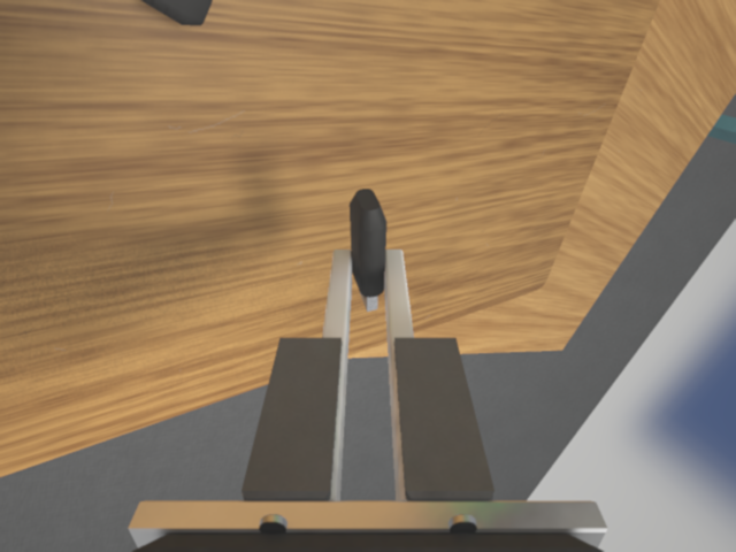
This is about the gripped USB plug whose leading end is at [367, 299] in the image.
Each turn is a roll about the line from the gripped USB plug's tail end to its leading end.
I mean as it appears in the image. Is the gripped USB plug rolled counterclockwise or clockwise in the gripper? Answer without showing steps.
Counterclockwise
